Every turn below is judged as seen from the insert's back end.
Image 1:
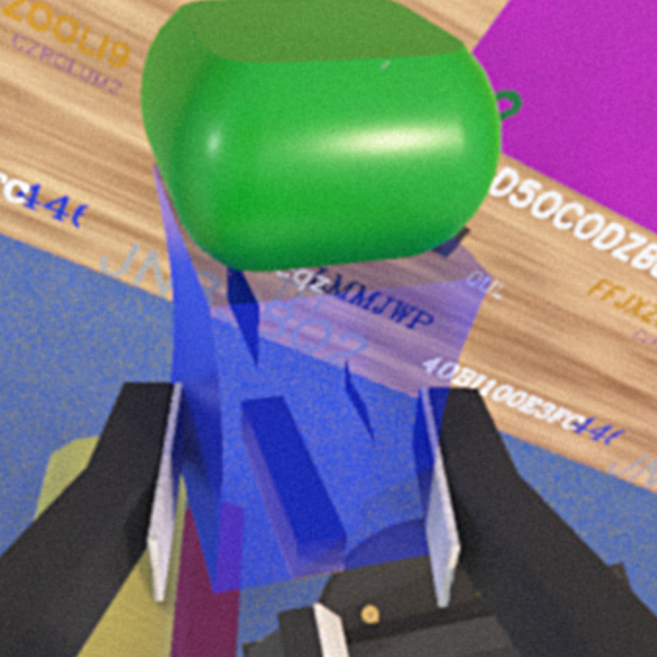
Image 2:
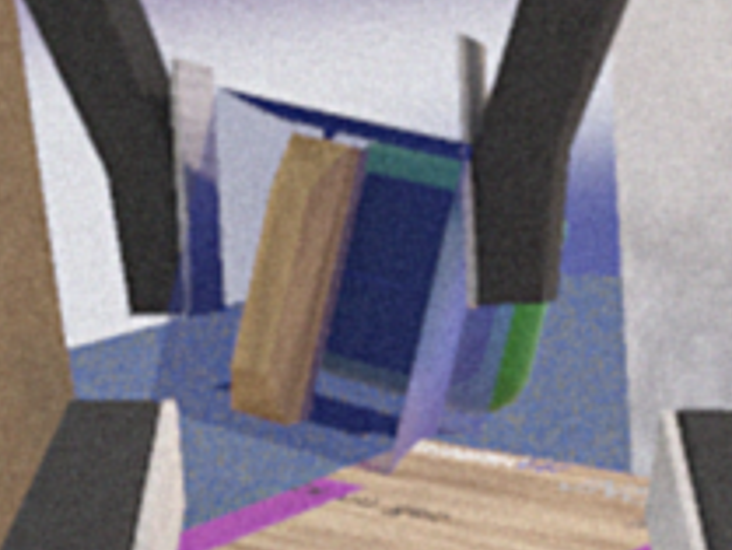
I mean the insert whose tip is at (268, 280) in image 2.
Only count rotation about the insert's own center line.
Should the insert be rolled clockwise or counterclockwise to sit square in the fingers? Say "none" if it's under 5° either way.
Clockwise
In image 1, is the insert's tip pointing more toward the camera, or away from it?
Away
